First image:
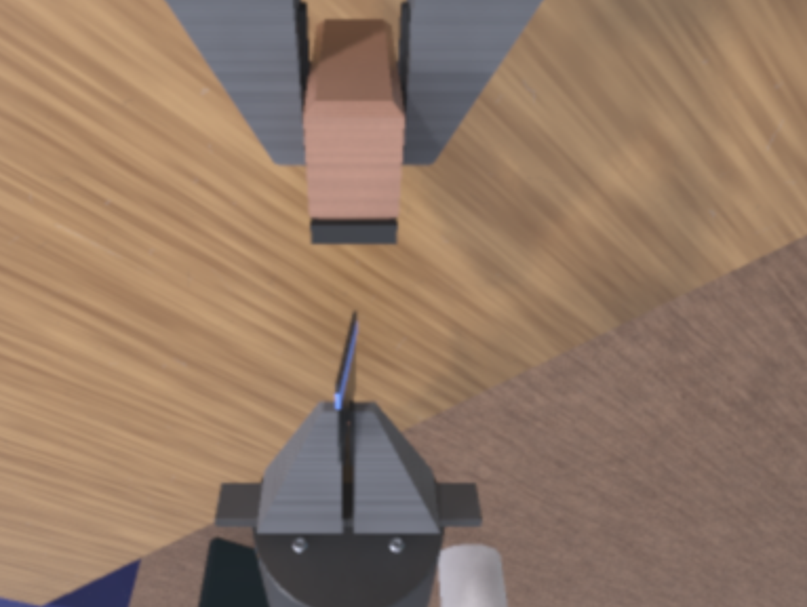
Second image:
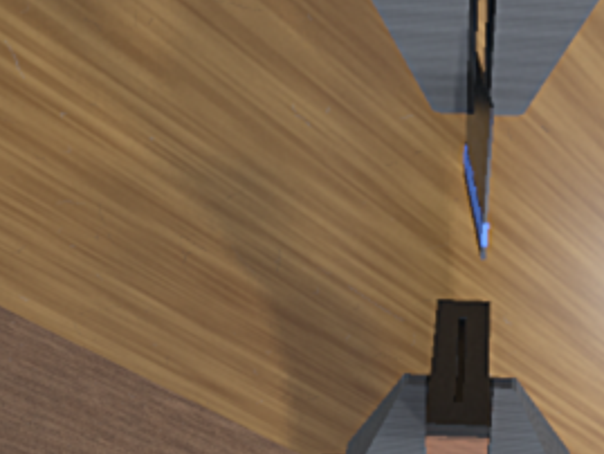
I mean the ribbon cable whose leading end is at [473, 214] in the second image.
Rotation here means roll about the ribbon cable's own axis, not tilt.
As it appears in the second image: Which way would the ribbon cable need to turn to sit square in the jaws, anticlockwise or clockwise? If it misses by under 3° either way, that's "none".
Clockwise
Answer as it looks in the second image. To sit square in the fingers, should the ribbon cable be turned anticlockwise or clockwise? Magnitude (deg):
Clockwise, 9.7°
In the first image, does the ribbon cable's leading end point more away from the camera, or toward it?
Toward
